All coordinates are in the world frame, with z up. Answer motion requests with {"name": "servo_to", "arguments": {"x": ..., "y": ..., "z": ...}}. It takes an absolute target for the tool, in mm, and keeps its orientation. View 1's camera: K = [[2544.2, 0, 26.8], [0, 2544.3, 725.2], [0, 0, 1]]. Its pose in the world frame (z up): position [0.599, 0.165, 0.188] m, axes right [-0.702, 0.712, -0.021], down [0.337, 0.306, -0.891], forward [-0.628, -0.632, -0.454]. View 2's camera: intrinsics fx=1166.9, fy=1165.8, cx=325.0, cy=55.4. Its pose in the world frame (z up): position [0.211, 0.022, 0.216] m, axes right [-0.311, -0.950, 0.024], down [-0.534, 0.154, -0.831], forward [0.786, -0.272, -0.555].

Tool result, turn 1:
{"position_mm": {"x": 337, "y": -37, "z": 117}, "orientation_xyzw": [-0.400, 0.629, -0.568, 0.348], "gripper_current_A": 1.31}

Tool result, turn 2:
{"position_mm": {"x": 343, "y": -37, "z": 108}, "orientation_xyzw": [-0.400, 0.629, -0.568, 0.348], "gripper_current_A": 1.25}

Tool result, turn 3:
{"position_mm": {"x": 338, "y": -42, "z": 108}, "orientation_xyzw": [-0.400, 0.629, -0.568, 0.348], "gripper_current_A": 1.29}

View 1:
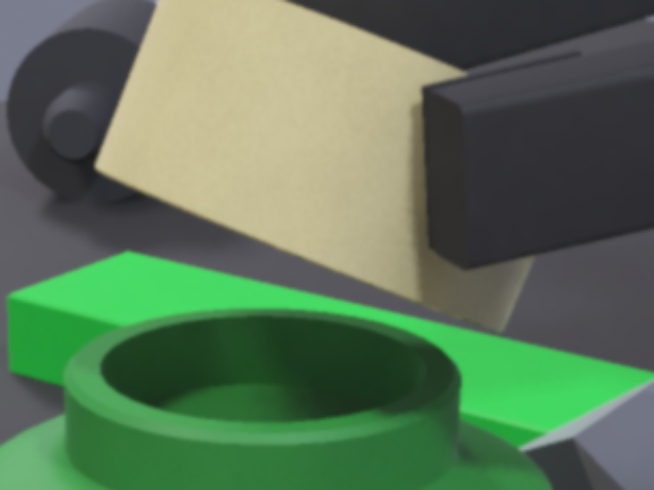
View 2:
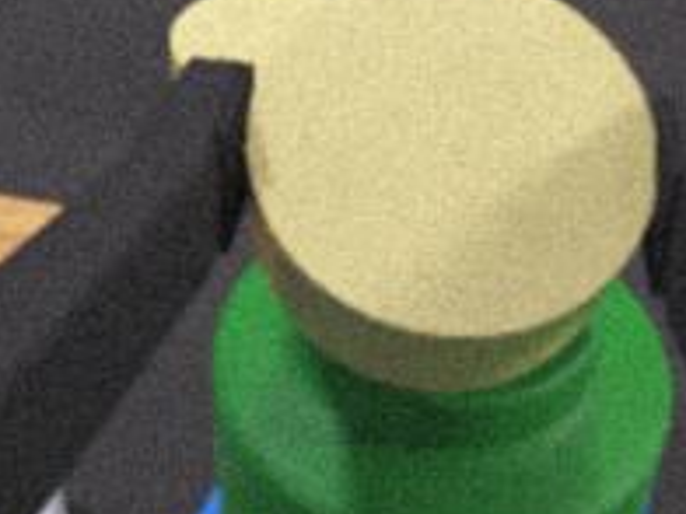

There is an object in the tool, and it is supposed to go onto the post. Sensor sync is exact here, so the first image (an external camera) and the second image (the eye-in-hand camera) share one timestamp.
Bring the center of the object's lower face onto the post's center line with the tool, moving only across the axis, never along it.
{"name": "servo_to", "arguments": {"x": 339, "y": -47, "z": 108}}
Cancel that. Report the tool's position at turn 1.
{"x": 337, "y": -37, "z": 117}
